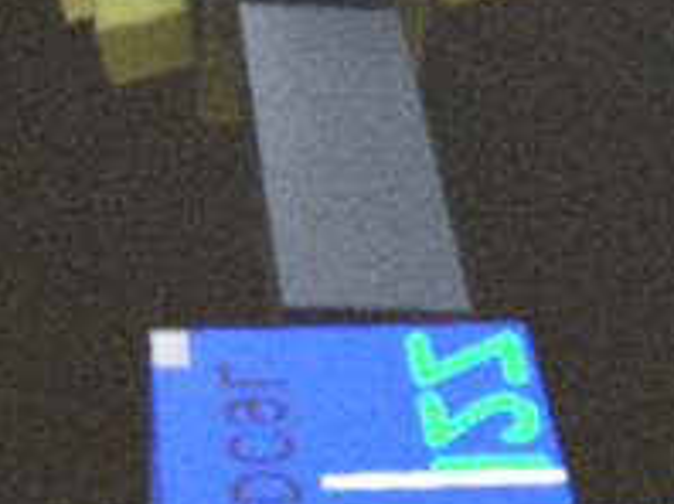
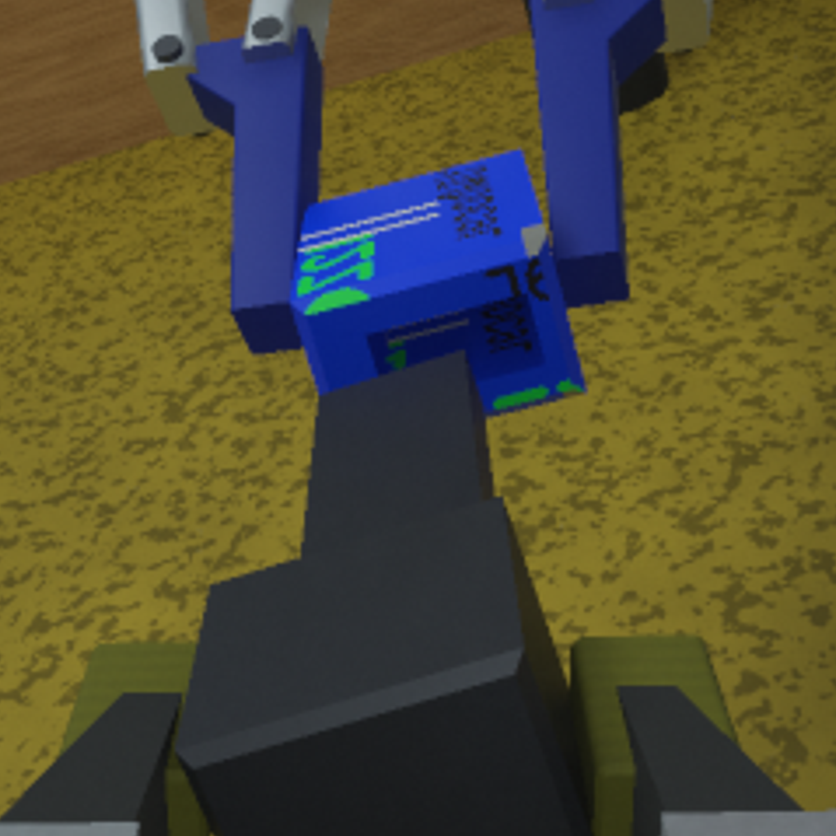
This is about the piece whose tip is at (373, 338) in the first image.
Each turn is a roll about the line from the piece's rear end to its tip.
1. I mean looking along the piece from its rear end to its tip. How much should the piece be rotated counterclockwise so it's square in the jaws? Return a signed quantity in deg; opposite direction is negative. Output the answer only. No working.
-18
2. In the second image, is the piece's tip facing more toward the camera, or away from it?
away
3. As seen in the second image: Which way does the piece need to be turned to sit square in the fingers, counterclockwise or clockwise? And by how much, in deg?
18° clockwise
